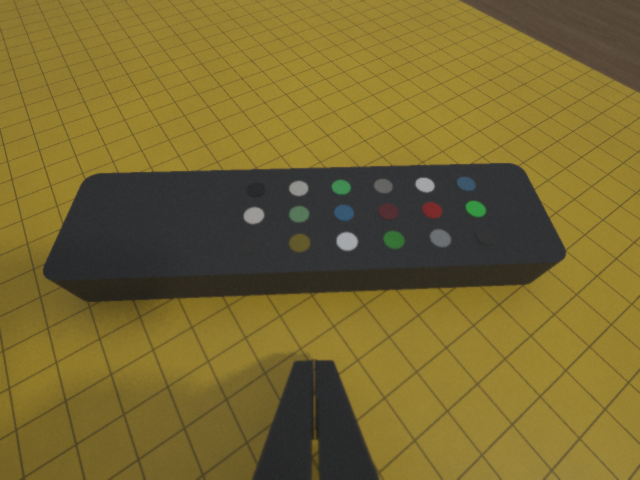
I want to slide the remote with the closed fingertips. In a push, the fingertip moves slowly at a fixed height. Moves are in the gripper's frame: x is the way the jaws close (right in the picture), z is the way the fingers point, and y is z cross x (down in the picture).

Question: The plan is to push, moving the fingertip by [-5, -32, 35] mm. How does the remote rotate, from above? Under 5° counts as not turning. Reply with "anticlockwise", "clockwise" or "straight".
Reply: clockwise
